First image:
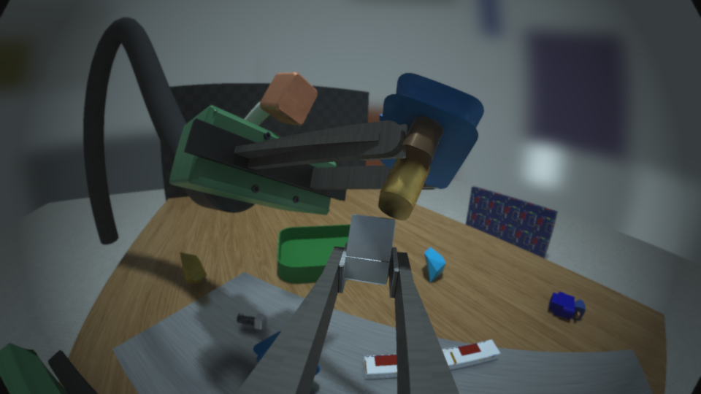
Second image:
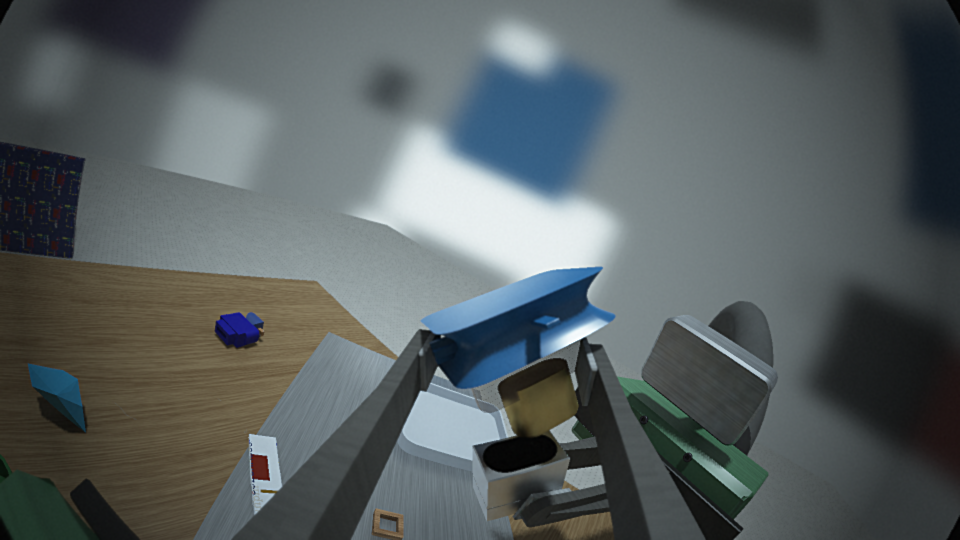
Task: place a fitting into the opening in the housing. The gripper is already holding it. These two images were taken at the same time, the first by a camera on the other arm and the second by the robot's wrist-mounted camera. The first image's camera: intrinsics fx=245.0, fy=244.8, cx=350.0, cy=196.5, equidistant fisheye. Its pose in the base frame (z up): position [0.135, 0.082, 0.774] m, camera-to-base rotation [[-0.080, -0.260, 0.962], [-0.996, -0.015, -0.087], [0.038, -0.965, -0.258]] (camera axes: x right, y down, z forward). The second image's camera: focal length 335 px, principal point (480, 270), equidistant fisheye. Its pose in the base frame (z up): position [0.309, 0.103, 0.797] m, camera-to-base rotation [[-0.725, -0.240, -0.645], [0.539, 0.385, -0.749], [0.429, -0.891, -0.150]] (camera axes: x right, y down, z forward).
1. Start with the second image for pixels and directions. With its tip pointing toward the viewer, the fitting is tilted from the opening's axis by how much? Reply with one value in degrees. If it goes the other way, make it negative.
8

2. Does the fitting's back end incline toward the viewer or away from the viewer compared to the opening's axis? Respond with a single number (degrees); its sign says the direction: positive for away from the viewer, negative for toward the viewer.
8

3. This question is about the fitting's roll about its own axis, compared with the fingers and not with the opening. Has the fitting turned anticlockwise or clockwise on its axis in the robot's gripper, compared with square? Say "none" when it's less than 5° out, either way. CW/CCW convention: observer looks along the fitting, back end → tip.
Anticlockwise

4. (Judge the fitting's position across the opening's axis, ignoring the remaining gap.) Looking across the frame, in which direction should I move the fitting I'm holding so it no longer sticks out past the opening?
To the left.

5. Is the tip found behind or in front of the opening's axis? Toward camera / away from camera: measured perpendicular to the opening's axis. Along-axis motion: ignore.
Behind

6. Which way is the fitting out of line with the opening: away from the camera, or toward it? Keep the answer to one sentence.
It is out of line away from the camera.

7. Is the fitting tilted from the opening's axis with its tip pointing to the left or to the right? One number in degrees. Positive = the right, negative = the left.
20

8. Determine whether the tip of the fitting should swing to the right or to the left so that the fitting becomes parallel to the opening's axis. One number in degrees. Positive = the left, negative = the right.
20

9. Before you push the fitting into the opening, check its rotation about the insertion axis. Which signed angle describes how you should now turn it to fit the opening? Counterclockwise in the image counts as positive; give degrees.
-4°

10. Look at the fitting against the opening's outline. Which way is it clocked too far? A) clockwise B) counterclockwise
B
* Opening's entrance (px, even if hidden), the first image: (376, 220)
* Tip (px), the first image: (394, 207)
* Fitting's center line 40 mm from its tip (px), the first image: (428, 131)
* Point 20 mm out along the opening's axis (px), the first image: (382, 174)
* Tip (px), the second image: (546, 419)
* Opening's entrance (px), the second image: (520, 452)
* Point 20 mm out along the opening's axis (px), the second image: (525, 404)
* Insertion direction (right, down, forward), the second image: [0.00, 0.96, 0.29]
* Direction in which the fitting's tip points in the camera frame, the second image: [0.31, 0.95, 0.07]
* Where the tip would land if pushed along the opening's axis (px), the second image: (545, 429)
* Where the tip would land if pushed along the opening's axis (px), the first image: (392, 219)

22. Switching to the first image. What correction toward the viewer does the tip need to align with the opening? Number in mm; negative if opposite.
-12

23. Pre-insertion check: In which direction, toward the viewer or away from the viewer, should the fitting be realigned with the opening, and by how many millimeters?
Away from the viewer, 12 mm
